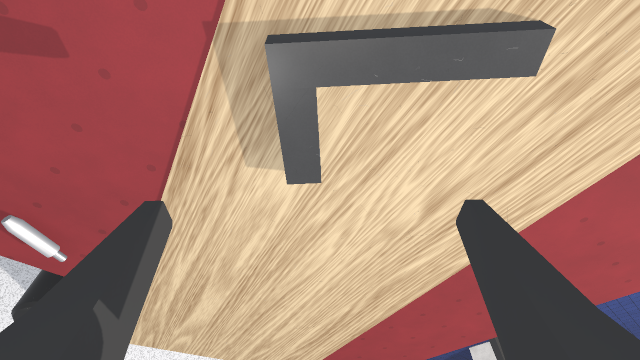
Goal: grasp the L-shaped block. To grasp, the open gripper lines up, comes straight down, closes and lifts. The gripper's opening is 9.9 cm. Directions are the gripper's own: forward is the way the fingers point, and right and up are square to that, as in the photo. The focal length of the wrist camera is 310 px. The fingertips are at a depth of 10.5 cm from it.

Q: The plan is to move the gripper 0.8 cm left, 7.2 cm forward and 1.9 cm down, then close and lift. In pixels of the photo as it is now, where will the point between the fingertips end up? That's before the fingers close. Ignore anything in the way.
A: (301, 138)

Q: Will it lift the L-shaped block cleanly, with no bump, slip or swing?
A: Yes
